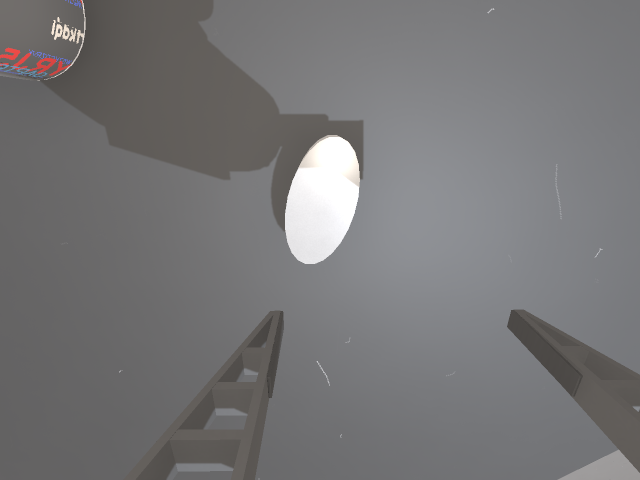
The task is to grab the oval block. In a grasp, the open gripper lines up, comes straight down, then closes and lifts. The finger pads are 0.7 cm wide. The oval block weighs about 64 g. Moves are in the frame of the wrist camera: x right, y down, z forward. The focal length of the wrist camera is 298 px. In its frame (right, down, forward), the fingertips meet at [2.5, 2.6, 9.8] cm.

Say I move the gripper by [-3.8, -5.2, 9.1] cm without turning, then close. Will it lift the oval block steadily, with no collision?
Yes.

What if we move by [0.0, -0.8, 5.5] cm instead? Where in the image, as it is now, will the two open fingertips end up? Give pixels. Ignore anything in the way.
[296, 275] and [441, 274]

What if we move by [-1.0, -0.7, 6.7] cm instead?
[279, 275] and [413, 274]

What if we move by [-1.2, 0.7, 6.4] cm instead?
[275, 300] and [412, 299]

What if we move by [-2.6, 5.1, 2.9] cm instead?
[229, 422] and [404, 421]

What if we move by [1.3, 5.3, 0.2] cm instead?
[323, 475] and [544, 474]

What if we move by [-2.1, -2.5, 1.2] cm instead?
[230, 242] and [430, 241]

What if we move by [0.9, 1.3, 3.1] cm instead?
[313, 329] and [485, 328]
